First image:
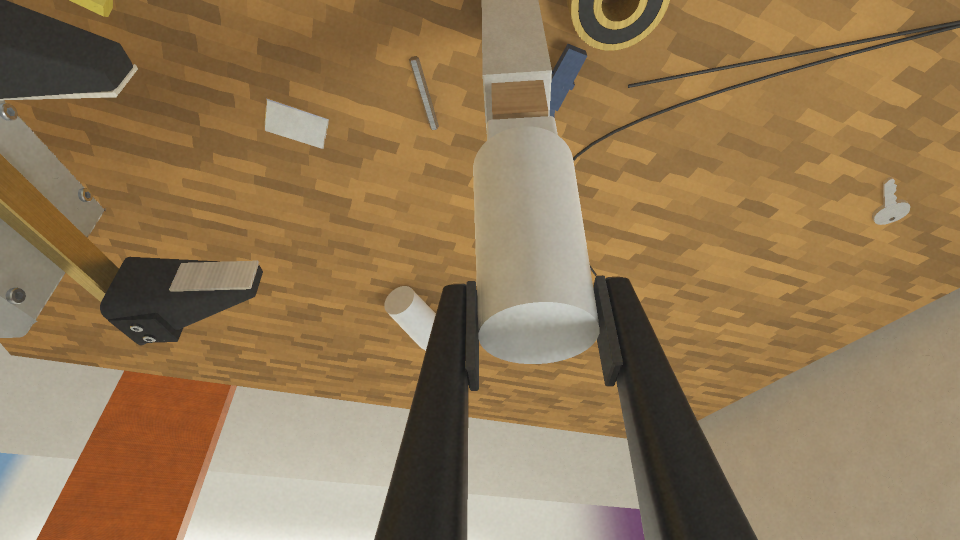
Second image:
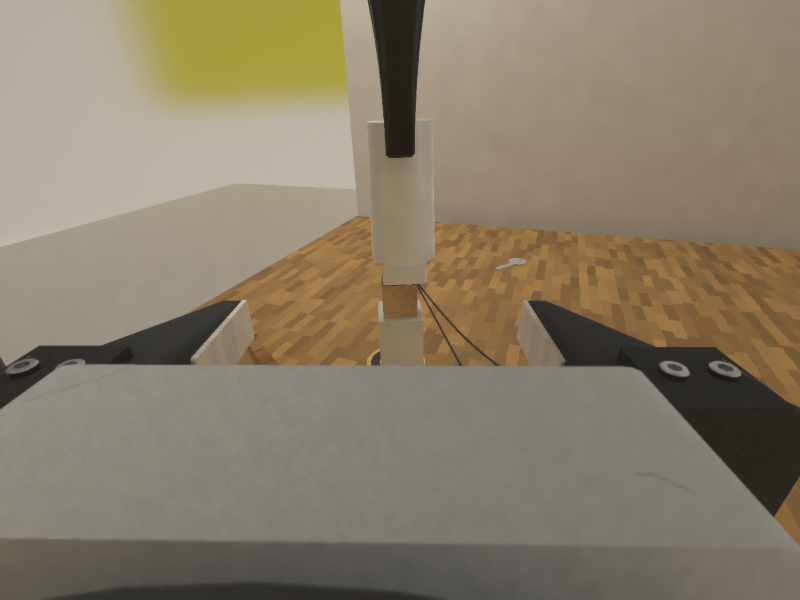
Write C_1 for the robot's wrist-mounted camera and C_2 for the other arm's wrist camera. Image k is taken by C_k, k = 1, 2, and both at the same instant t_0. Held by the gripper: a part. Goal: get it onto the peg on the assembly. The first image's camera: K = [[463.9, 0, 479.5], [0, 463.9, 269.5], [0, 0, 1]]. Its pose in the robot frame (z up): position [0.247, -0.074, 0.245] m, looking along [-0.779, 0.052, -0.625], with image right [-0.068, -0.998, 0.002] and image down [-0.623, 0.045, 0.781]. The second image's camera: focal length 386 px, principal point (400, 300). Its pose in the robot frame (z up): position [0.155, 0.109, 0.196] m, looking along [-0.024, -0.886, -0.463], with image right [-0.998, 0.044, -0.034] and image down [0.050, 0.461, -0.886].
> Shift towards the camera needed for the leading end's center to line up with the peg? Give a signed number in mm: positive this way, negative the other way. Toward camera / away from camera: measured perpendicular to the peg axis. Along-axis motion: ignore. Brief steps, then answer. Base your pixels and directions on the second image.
The second image: leading end at (404, 275), peg at (398, 278)
The first image: leading end at (520, 146), peg at (520, 136)
Let g be the gap along the axis, d the offset away from the second image's camera, and s the offset to the right in the second image
s ≈ 3.1 mm
In the second image it looks 1.1 mm out along the axis: 0.91 g + 0.41 d = 1.1
In the first image it looks -0.2 mm across the axis (right is positive): 0.99 d - 0.11 s = -0.2
Solving: g = 1.1 mm, d = 0.1 mm
Answer: +0.1
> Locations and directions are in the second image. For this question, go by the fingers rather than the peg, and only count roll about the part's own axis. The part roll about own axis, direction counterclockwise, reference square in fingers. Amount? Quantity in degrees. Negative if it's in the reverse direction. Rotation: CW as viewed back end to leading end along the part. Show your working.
Across its leading end, its midline runs from (383, 276) to (425, 274)
Square in the fingers, that would run from (383, 276) to (425, 274)
So it's rolled about 0°
Answer: 0
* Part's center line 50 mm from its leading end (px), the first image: (530, 254)
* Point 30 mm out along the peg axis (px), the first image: (525, 195)
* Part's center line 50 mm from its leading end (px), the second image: (401, 181)
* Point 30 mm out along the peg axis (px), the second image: (396, 224)
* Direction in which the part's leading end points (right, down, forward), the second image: [0.03, 0.89, 0.46]
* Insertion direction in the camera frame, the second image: [0.03, 0.89, 0.46]
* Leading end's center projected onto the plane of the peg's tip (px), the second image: (404, 277)
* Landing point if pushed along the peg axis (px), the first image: (520, 143)
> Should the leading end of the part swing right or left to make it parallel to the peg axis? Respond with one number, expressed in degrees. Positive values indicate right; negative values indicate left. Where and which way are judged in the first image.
0
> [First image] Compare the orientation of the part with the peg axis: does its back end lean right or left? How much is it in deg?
0 degrees
